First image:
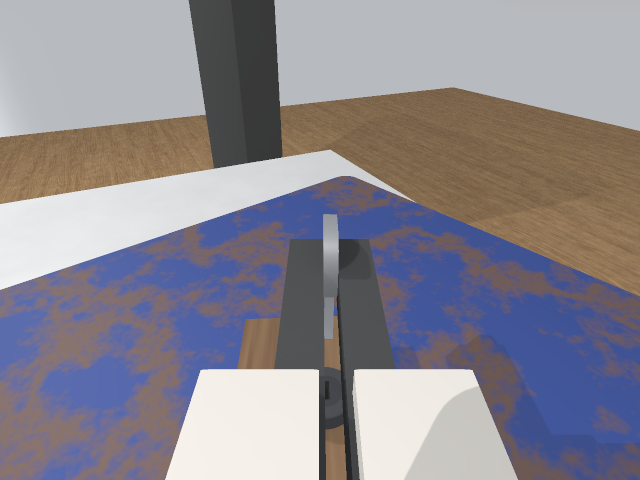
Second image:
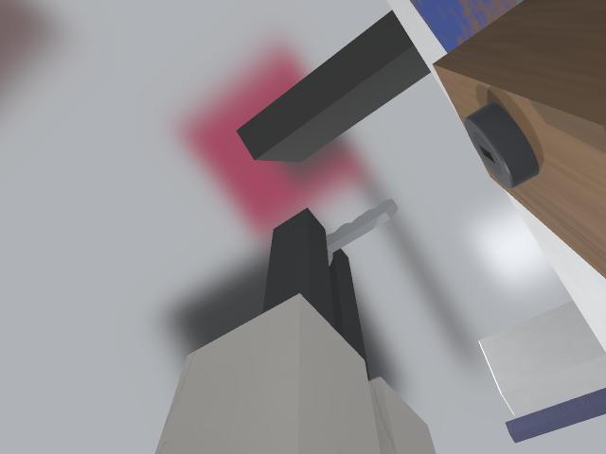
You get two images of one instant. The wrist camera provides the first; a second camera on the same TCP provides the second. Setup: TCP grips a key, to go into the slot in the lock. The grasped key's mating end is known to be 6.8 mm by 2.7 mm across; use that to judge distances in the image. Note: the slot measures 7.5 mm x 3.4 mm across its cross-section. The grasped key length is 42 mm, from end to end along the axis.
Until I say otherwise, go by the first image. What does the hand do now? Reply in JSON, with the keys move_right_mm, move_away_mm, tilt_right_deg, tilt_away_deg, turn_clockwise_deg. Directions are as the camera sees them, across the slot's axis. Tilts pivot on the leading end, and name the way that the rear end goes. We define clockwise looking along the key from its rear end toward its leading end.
{"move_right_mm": -0.9, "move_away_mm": -0.1, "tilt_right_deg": 0, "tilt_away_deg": 1, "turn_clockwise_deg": -3}
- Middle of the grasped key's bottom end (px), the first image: (328, 337)
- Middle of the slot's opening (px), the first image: (324, 390)
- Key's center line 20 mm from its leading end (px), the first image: (329, 288)
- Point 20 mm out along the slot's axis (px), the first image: (325, 350)
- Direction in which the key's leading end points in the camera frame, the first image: [0.00, 0.84, 0.54]
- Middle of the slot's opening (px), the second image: (486, 153)
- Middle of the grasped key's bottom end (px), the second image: (395, 203)
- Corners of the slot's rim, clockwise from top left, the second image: (478, 143), (490, 153), (495, 164), (483, 154)
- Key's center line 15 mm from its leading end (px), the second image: (348, 231)
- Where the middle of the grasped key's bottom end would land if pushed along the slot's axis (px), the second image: (485, 150)
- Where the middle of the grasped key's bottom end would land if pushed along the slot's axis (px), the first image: (327, 390)
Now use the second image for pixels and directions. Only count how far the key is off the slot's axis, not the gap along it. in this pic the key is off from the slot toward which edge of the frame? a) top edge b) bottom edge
a
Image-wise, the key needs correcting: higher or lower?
Lower
